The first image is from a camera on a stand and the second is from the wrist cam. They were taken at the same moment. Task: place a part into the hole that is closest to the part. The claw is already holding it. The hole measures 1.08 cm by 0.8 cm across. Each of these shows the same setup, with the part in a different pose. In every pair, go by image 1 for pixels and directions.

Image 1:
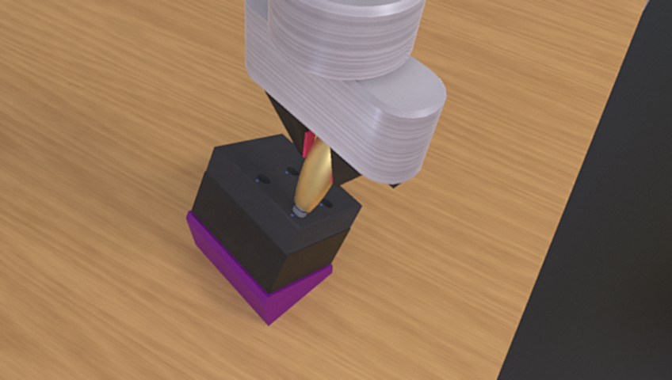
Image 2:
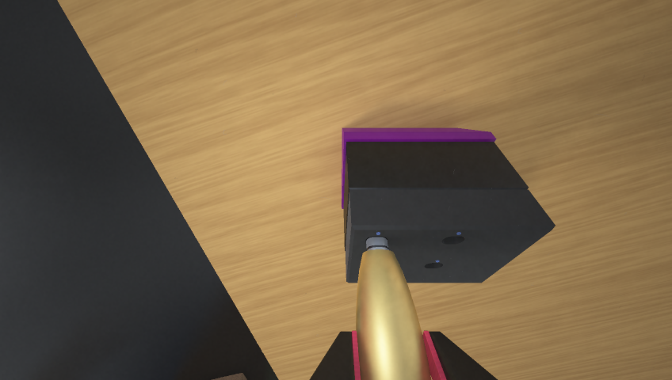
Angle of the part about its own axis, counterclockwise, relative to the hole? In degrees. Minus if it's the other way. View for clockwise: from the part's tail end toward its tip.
0

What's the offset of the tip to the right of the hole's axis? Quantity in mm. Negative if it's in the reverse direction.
0.0

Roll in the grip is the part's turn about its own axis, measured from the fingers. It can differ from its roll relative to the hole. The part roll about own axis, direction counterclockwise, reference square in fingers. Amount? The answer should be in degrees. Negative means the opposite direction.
0

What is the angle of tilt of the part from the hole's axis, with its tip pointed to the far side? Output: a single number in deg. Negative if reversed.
0

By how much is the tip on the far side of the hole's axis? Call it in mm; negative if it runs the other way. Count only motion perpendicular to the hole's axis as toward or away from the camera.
0.0

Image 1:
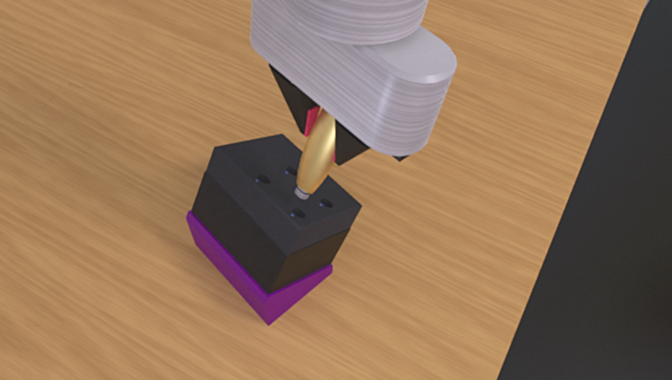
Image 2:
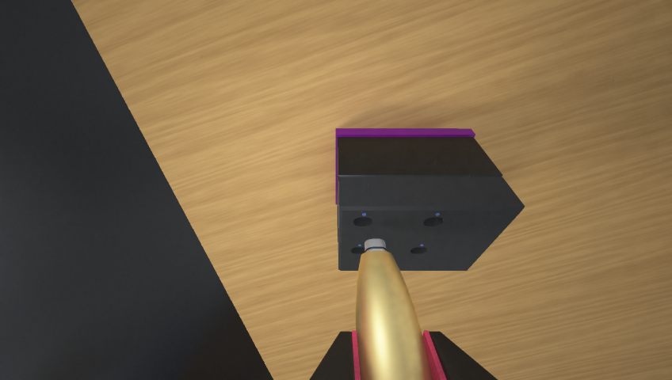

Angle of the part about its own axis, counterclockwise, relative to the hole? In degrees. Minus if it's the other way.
0

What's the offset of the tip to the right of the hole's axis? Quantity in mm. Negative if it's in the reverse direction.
-4.0

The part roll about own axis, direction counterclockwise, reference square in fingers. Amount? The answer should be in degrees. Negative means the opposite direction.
0

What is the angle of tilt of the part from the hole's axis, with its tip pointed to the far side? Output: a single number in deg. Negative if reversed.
0

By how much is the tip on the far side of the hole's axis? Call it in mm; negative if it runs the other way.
2.6

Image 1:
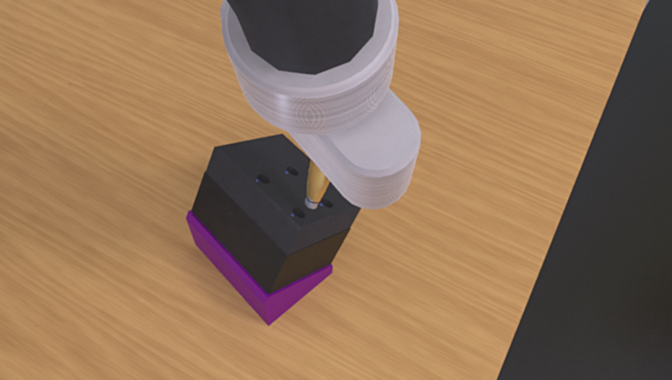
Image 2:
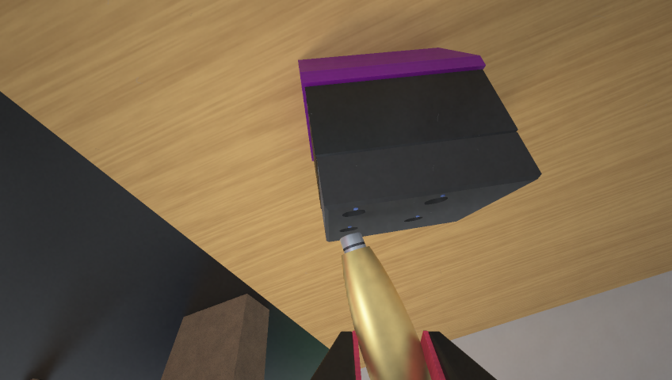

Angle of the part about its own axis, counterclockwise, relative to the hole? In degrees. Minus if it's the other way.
-28

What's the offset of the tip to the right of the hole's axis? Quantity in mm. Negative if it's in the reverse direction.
4.8

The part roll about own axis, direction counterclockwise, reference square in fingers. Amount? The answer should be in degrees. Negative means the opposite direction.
-29

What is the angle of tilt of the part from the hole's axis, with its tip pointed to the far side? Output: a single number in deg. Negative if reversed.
-4

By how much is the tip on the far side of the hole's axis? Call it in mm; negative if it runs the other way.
2.4

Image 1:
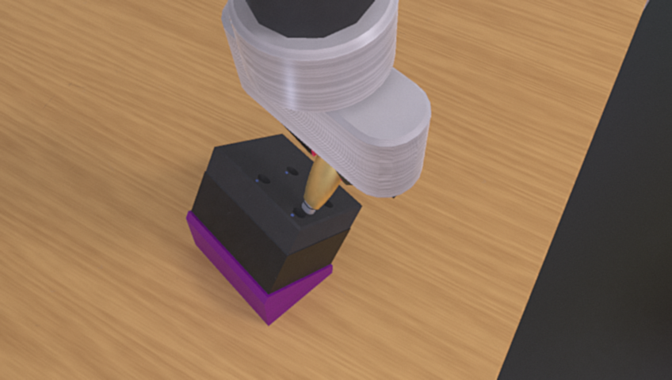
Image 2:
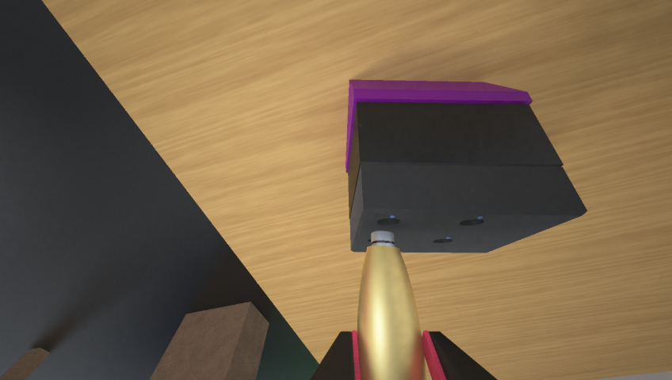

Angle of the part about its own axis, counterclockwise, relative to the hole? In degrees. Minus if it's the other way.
-8

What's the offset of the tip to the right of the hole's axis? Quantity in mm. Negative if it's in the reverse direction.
4.4

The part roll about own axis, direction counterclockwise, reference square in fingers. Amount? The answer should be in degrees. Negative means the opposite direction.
-9

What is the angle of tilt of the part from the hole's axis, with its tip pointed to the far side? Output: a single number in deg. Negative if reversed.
2

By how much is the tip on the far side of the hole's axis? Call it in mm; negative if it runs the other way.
2.5
